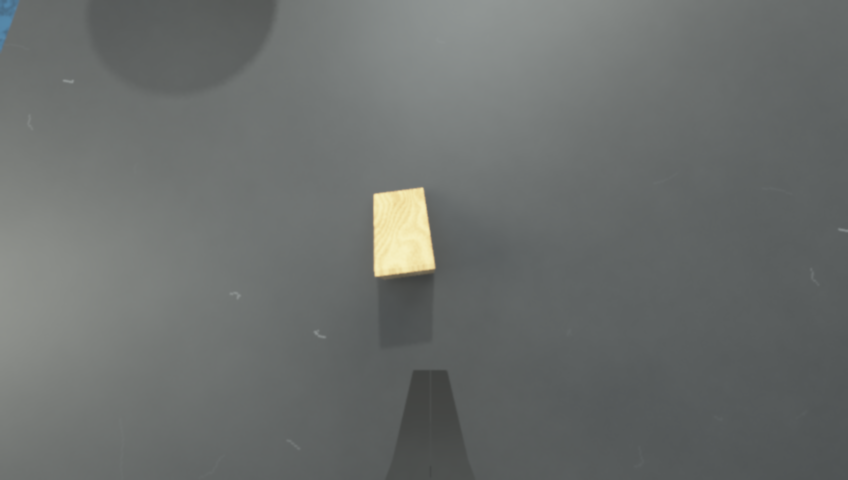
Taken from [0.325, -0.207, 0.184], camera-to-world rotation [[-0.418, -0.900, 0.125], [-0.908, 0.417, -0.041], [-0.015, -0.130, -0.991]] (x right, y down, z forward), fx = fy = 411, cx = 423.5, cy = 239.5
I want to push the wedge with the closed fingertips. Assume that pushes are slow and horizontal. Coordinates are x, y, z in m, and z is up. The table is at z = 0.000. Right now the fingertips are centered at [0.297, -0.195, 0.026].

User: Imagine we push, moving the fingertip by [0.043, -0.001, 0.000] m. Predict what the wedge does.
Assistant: It slides, and turns clockwise by about 10° (seen from above).

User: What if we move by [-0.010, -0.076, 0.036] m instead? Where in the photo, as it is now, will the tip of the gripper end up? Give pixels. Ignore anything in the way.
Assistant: [683, 320]

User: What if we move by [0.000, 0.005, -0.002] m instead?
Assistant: [419, 380]

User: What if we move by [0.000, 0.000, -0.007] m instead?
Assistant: [430, 372]

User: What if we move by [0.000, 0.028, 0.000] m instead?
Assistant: [360, 409]

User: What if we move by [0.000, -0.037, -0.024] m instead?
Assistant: [508, 328]
